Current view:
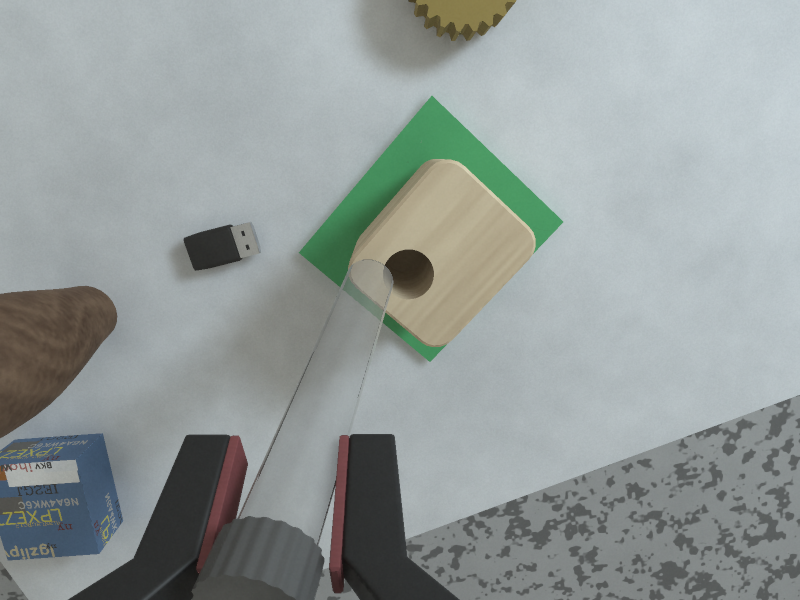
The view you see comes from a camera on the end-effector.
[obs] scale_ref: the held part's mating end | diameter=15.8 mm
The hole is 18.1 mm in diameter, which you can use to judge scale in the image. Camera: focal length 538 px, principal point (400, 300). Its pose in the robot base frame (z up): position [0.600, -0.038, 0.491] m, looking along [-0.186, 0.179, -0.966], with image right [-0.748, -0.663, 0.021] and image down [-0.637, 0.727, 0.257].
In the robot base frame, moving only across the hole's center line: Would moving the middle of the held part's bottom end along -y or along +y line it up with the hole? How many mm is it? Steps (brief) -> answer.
Move right ≈ 13.1 mm, along [-0.75, -0.66, 0.00]
Move down in the image ≈ 1.1 mm, along [-0.66, 0.75, 0.00]
y: 13.1 × -0.66 + 1.1 × 0.75 = -7.8 mm
Answer: 7.8 mm -y

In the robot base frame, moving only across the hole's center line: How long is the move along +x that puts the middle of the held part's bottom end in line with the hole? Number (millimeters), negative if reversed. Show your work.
Move right ≈ 13.1 mm, along [-0.75, -0.66, 0.00]
Move down in the image ≈ 1.1 mm, along [-0.66, 0.75, 0.00]
x: 13.1 × -0.75 + 1.1 × -0.66 = -10.6 mm
Answer: -10.6

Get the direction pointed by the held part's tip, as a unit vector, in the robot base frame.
[0.08, -0.33, -0.94]

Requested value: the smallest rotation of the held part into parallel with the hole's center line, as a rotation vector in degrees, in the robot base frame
[19, 5, 0]

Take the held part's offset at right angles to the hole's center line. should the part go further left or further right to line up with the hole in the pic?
further right

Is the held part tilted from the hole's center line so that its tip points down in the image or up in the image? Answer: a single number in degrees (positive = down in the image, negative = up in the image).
-17

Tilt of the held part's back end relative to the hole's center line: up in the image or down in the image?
down

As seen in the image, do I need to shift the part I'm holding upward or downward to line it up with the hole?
downward

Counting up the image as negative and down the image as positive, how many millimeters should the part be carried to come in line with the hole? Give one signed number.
+1.1 mm

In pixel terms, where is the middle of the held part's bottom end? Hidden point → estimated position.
(370, 278)

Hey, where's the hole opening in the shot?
(408, 274)

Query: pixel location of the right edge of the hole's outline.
(433, 274)

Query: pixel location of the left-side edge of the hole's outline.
(382, 274)

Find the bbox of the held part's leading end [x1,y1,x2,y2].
[349, 260, 391, 296]

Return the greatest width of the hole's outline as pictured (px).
51

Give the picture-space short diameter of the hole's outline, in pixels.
50

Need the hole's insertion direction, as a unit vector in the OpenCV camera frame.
[-0.02, -0.26, 0.97]

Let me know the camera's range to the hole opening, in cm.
19.1 cm

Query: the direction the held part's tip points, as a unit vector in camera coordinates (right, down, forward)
[0.14, -0.53, 0.84]

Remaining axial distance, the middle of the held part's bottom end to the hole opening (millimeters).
Hard to tell when looking along the axis: probably 0 to 19 mm. A look from the side would settle it.

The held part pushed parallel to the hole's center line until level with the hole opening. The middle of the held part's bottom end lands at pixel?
(371, 271)

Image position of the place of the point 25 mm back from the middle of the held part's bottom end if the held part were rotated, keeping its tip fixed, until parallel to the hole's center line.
(367, 297)
